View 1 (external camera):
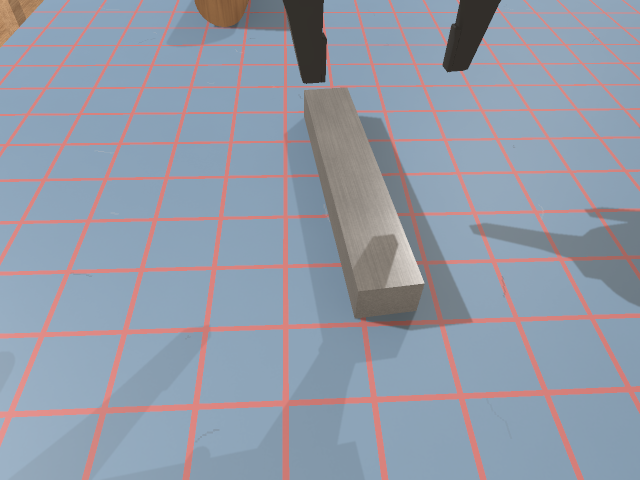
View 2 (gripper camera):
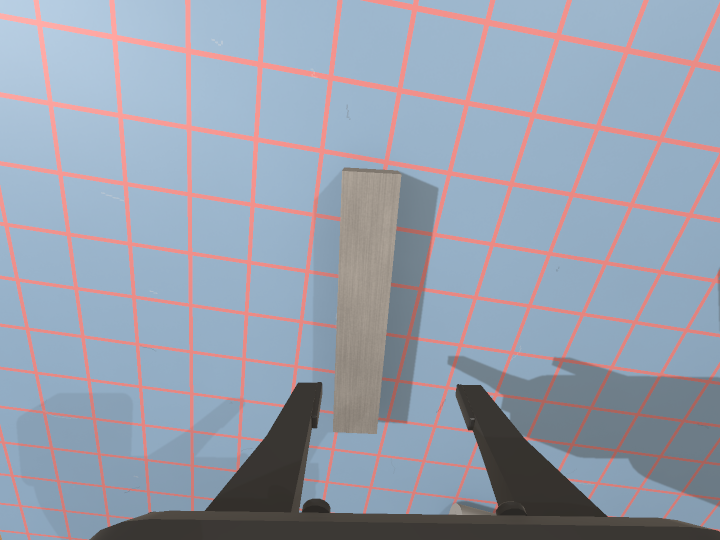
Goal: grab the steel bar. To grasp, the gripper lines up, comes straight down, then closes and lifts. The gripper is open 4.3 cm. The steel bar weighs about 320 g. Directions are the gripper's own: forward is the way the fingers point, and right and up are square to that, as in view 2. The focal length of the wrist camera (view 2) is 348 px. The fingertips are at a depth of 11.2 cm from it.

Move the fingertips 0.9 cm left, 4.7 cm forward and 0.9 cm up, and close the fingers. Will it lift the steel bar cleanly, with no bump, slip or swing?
Yes

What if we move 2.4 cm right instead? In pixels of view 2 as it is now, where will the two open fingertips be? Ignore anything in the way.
[397, 388] and [530, 390]

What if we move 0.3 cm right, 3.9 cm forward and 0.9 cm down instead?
[339, 343] and [437, 345]
